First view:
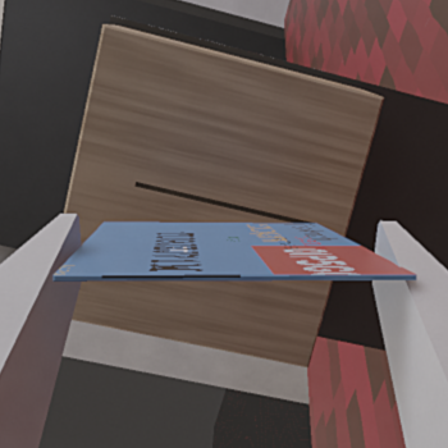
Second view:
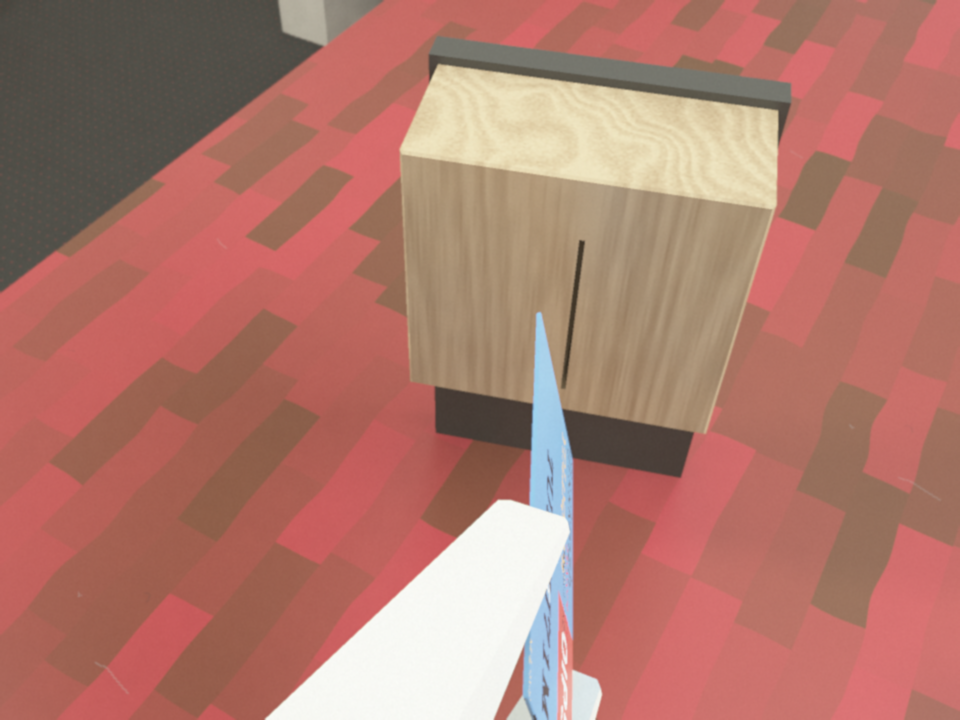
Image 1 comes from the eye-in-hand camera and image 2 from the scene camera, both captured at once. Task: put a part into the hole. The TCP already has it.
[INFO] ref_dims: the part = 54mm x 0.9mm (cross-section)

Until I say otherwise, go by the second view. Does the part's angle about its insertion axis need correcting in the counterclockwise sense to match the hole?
No.
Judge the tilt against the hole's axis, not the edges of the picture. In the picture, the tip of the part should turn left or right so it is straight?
right
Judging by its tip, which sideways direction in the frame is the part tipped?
Left
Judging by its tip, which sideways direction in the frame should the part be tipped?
Right
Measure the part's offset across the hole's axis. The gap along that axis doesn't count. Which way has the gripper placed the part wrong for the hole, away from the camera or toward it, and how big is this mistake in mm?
Toward the camera, 5.1 mm.
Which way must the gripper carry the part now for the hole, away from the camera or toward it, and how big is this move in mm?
Away from the camera, 5.1 mm.
